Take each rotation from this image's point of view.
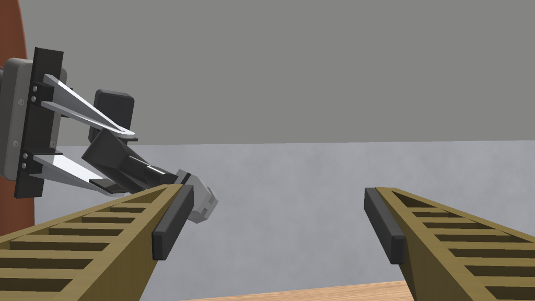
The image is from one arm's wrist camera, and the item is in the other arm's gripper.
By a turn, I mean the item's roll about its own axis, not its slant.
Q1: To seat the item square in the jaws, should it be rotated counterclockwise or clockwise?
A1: counterclockwise

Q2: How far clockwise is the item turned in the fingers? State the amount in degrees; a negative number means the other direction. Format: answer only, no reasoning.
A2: 31
